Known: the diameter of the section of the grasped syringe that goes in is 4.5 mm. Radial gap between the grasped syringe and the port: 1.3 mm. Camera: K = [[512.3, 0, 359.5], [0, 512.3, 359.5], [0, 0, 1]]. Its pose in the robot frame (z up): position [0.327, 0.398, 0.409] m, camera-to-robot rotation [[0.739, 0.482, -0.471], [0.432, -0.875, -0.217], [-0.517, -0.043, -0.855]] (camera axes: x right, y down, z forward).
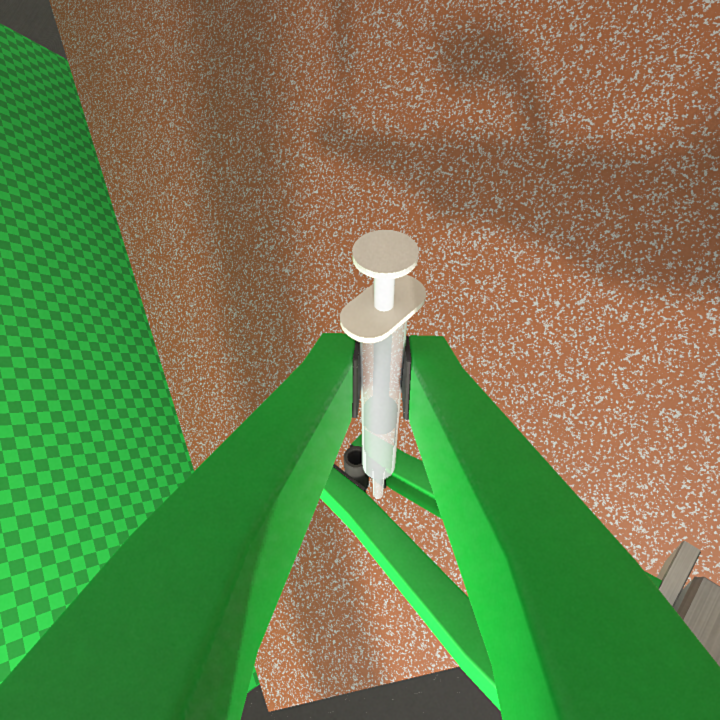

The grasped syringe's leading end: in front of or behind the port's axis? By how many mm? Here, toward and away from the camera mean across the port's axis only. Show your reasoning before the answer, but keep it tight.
Leading end at [377, 494], port at [356, 456]
Gap along the axis ≈ 0.2 mm
Pushed straight in, it lands at [377, 494]
Its miss has a component of 38.0 px toward the viewer
Scale that way ≈ 2.39 px/mm
Offset = 38.0 / 2.39 = 15.9 mm
Answer: 15.9 mm in front
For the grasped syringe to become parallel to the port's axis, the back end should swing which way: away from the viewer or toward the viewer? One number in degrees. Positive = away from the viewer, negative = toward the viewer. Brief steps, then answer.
If it were straight, the grasped syringe would be seen about 24° from end-on
It's seen about 24° from end-on
Its back end leans 24 - 24 = 0°
Answer: 0
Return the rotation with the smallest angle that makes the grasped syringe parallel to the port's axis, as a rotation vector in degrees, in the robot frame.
[0, 0, 0]
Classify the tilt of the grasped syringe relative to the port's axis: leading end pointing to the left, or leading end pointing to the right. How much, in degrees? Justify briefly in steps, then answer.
Leading end at [377, 494]
50 mm back along its center line: [380, 425]
If it were straight, that would be at [379, 425]
The difference has a component of 0.2 px to the right
At about 3.33 px/mm, that's 0.2 / 3.33 = 0.1 mm
Its back end leans asin(0.1 / 50) = 0° that way
Answer: 0°
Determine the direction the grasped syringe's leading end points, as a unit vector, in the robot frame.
[-0.06, -0.71, -0.71]
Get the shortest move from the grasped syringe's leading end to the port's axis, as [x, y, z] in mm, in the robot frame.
[-16.8, 5.1, -3.6]
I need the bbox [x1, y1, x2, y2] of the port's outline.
[347, 448, 365, 464]
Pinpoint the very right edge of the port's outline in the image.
[365, 456]
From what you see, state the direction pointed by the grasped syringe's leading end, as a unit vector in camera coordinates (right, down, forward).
[0.01, 0.62, 0.79]
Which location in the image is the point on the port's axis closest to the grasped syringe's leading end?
[356, 456]
